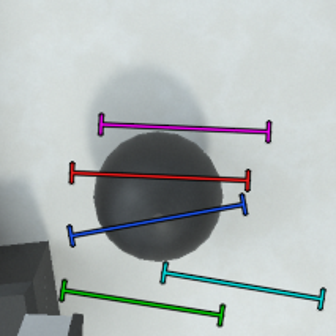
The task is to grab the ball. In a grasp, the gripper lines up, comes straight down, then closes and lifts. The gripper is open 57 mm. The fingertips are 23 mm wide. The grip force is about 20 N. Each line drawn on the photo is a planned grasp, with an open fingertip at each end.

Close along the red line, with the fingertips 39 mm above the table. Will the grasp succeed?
No.
